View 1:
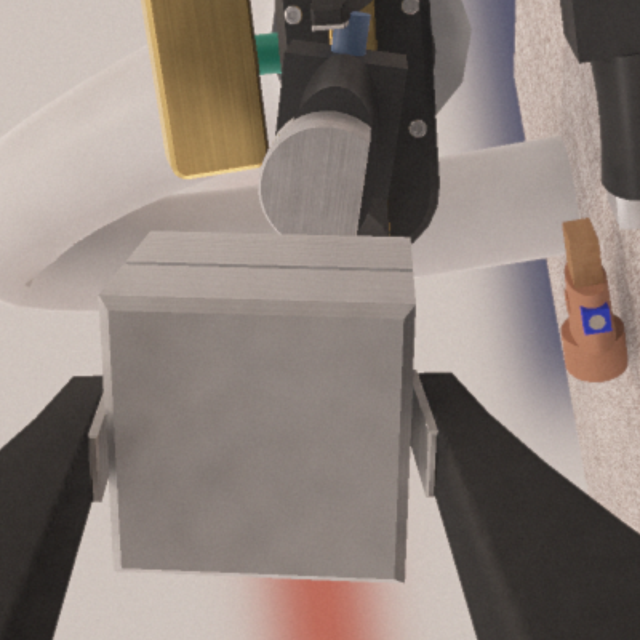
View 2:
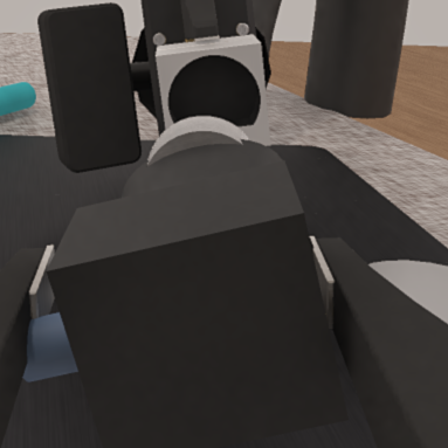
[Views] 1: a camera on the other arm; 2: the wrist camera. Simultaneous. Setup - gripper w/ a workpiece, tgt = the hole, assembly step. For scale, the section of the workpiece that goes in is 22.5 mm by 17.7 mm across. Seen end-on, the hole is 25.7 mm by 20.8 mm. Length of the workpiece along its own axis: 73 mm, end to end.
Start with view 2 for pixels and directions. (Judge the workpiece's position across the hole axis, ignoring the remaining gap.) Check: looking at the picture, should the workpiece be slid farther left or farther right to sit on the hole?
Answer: Farther right

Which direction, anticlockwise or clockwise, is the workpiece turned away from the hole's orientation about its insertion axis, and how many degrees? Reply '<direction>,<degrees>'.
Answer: anticlockwise,7

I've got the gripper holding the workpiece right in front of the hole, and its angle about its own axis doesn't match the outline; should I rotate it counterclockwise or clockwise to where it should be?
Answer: Rotate it 7° clockwise.

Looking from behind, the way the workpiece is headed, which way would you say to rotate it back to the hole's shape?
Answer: Clockwise.

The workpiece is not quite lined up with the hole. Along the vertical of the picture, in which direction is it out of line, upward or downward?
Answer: Downward

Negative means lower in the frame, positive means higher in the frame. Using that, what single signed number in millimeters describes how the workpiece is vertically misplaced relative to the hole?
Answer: -2.3 mm

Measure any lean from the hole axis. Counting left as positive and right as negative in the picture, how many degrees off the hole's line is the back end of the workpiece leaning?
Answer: 2°

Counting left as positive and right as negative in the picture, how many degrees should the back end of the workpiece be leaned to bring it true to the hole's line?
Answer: -2°
